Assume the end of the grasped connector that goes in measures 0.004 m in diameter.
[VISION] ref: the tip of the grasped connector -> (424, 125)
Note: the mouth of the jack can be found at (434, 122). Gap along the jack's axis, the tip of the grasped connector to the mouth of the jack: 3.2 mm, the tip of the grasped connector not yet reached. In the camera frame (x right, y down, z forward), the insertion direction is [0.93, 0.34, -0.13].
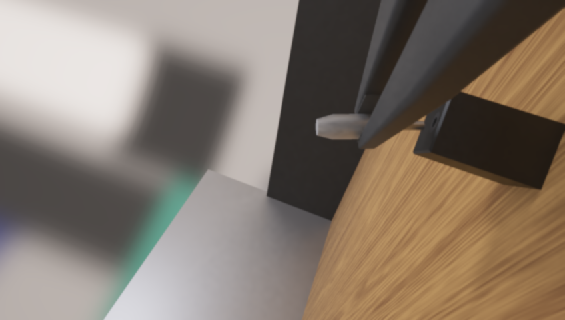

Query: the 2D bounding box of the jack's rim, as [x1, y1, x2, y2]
[432, 117, 437, 127]
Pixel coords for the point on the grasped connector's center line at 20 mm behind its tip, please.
(378, 126)
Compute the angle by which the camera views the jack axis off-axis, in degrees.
76.7
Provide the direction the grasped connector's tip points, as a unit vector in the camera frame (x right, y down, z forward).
[1.00, -0.02, 0.02]
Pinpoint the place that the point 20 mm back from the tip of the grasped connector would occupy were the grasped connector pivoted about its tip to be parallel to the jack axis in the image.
(379, 111)
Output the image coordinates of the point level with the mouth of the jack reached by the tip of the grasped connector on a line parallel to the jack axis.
(431, 127)
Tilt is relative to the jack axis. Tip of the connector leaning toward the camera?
No
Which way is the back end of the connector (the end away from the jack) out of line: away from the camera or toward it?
Toward it
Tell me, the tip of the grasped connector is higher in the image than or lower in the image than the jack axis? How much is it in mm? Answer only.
3 mm lower
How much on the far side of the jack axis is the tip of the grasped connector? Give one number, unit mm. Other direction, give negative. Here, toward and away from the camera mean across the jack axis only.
+2
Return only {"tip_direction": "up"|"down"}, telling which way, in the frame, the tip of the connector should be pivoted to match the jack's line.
{"tip_direction": "down"}
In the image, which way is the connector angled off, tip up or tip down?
Tip up
